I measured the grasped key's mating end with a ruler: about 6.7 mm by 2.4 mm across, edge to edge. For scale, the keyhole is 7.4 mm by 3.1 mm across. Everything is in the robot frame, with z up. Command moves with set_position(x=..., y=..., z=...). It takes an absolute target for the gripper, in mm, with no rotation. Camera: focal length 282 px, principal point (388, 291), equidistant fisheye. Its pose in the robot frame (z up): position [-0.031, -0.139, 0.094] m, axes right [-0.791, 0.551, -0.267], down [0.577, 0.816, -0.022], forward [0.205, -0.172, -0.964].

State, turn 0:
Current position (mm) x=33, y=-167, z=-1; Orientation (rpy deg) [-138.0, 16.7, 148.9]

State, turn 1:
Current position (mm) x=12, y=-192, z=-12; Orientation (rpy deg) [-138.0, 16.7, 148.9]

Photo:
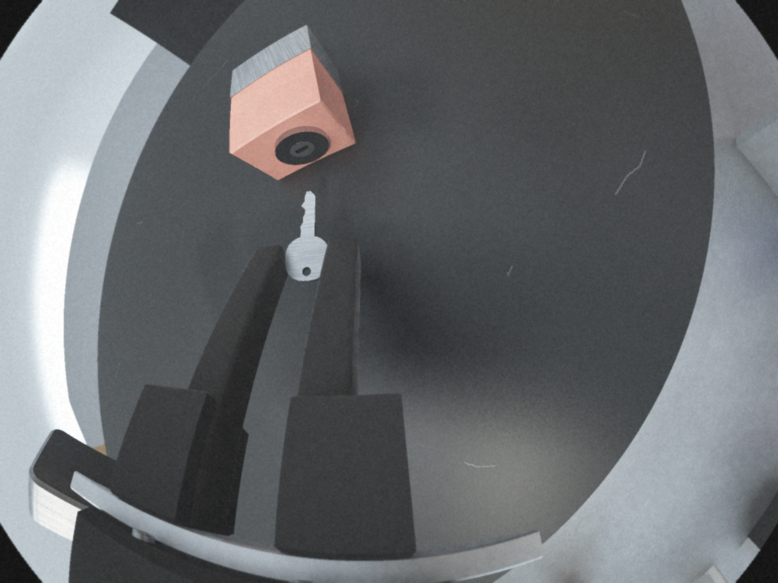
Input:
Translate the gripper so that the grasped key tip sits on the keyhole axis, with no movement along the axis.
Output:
set_position(x=12, y=-192, z=-12)

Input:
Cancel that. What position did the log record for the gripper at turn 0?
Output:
x=33, y=-167, z=-1

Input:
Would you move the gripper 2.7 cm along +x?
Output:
set_position(x=39, y=-192, z=-12)
